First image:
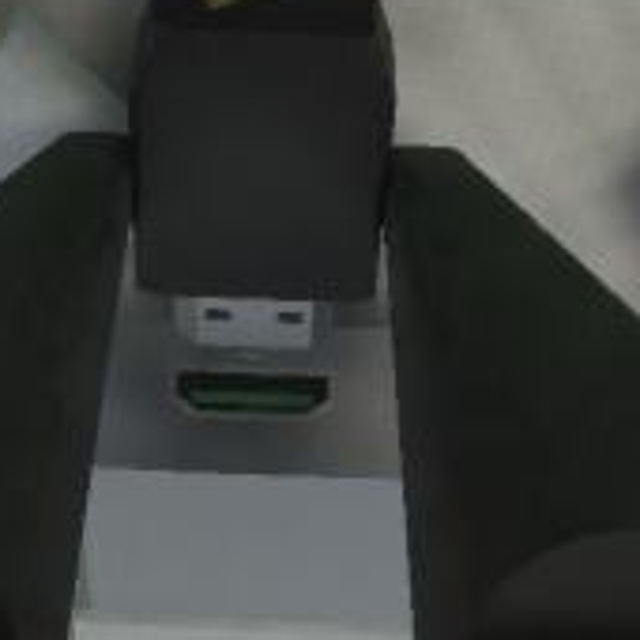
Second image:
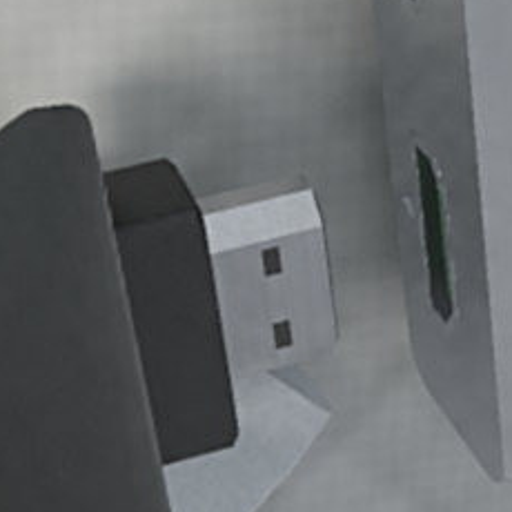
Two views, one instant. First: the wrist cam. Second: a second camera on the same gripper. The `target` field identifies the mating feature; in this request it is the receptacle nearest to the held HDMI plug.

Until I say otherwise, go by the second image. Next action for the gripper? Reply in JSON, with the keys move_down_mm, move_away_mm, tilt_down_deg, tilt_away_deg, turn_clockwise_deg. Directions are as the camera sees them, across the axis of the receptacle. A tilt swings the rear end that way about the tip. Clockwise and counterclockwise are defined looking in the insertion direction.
{"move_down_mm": 0.0, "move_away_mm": 0.0, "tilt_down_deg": 0, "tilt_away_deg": 0, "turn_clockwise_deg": 0}
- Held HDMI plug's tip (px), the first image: [254, 329]
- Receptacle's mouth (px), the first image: [252, 393]
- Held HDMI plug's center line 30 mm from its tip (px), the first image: [263, 66]
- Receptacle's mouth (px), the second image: [435, 240]
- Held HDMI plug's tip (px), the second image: [323, 269]
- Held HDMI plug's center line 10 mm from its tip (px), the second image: [193, 302]
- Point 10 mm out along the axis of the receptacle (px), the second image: [309, 272]
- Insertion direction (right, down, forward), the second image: [0.97, -0.22, 0.15]
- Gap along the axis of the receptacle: 8.9 mm
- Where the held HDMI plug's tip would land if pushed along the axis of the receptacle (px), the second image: [436, 240]
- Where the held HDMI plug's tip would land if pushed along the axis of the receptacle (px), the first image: [252, 393]
